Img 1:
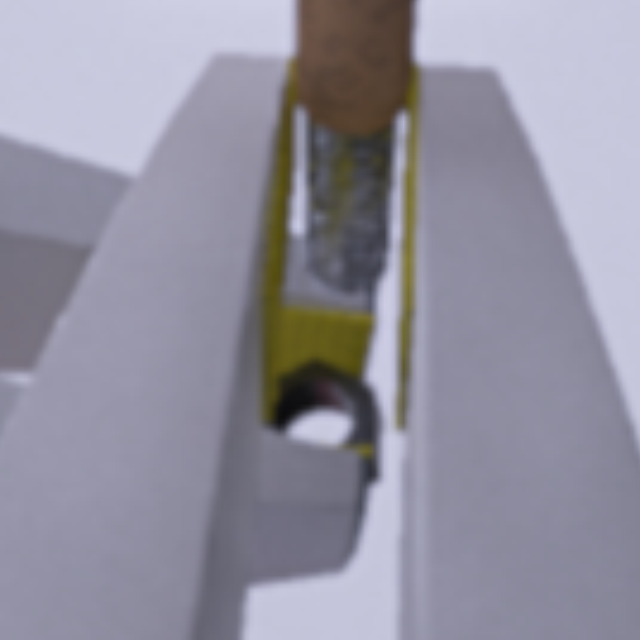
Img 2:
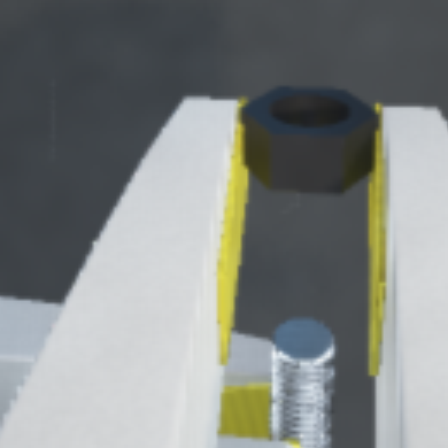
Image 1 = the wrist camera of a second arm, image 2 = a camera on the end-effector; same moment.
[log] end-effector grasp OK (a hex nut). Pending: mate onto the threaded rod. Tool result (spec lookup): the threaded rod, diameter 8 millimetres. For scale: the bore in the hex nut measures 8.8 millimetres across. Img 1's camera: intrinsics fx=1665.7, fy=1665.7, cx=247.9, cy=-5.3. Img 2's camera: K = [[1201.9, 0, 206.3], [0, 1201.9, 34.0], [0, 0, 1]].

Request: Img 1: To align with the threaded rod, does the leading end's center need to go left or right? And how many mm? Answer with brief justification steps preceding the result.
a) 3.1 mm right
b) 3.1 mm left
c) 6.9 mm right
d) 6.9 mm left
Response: Leading end at (310, 417), threaded rod at (346, 261)
Gap along the axis ≈ 28.5 mm
Pushed straight on, it lands at (312, 258)
Its miss has a component of 34.3 px left
Scale that way ≈ 11.11 px/mm
Offset = 34.3 / 11.11 = 3.1 mm
Final answer: a
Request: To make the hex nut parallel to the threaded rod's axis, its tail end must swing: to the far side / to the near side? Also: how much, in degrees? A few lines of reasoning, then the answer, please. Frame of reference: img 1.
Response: Leading end at (310, 417)
10 mm back along its center line: (327, 465)
If it were straight, that would be at (310, 464)
The difference has a component of 0.7 px to the near side
At about 8.61 px/mm, that's 0.7 / 8.61 = 0.1 mm
Its tail end leans asin(0.1 / 10) = 1° that way, so its leading end points to the far side
Final answer: Far side, 1°
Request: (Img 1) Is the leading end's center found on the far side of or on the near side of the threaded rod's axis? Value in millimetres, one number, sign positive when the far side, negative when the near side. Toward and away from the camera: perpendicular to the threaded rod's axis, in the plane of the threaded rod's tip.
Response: 0.1
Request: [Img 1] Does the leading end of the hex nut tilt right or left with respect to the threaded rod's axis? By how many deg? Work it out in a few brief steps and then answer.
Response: Leading end at (310, 417)
10 mm back along its center line: (327, 465)
If it were straight, that would be at (310, 464)
The difference has a component of 17.9 px right
At about 9.37 px/mm, that's 17.9 / 9.37 = 1.9 mm
Its tail end leans asin(1.9 / 10) = 11° that way, so its leading end points left
Final answer: Left, 11°
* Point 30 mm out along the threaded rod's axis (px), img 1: (340, 427)
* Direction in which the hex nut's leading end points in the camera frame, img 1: [-0.21, -0.68, -0.70]
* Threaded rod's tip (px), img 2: (303, 339)
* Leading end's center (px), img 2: (307, 167)
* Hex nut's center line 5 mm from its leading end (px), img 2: (308, 125)
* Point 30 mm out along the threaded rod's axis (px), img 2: (308, 140)
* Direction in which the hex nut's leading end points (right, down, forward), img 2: [0.00, 0.94, 0.34]
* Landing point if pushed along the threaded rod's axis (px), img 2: (302, 357)
